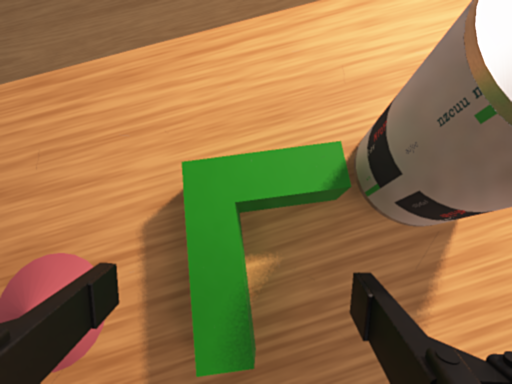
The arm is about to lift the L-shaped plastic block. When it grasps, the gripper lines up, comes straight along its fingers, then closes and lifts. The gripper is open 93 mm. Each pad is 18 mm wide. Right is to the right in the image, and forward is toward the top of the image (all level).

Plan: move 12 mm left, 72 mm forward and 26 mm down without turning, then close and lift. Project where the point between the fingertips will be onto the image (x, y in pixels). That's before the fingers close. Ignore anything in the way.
(219, 146)

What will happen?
A finger hits the L-shaped plastic block on the way in.

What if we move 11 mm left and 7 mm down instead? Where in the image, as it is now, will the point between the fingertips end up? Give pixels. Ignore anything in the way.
(210, 286)

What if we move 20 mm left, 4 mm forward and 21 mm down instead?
(194, 274)

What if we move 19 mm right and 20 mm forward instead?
(281, 237)

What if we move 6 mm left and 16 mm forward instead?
(219, 246)

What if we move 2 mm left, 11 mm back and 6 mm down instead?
(228, 316)

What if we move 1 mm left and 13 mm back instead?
(231, 322)

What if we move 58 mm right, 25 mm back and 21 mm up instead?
(416, 380)
